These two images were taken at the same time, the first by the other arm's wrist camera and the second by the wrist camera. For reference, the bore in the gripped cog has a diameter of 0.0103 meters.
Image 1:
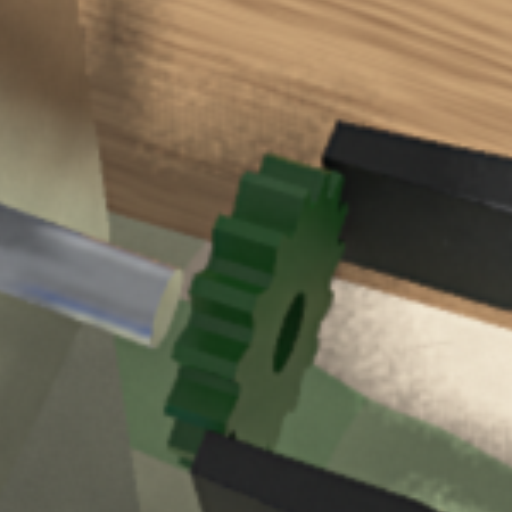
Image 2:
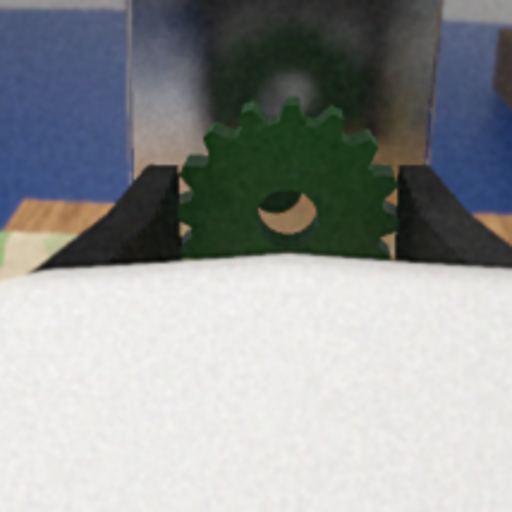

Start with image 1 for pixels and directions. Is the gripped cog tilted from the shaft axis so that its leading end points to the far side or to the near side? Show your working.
If it were straight, the gripped cog would be seen about 80° from end-on
It's seen about 74° from end-on
Its rear end leans 80 - 74 = 6° to the near side, so its leading end points to the far side
Final answer: far side
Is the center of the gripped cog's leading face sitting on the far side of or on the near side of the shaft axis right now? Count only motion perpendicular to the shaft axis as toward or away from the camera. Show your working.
Image 1: leading end at [230, 313], shaft at [166, 308]
Image 2: leading end at [287, 205], shaft at [275, 188]
Let g be the gap along the axis, d the offset away from image 1's camera, and s the offset downward in image 1
s ≈ -2.1 mm
In image 1 it looks 7.6 mm out along the axis: 0.98 g + 0.21 d = 7.6
In image 2 it looks 2.8 mm out along the axis: 0.38 g + 0.82 d + 0.43 s = 2.8
Solving: g = 7.5 mm, d = 1.0 mm
Final answer: far side
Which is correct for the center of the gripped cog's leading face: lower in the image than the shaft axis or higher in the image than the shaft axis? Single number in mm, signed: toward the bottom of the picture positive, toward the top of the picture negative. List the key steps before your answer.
Leading end at [230, 313], shaft at [166, 308]
Gap along the axis ≈ 7.5 mm
Pushed straight on, it lands at [174, 292]
Its miss has a component of 17.8 px toward the top of the picture
Scale that way ≈ 8.34 px/mm
Offset = 17.8 / 8.34 = 2.1 mm
Final answer: -2.1
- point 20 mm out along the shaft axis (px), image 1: [319, 365]
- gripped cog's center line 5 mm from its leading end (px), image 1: [268, 326]
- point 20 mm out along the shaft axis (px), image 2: [272, 235]
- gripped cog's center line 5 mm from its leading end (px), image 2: [286, 214]
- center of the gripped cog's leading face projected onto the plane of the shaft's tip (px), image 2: [288, 189]
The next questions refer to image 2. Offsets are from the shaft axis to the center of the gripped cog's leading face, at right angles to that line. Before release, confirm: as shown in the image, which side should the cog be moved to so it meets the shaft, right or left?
Left
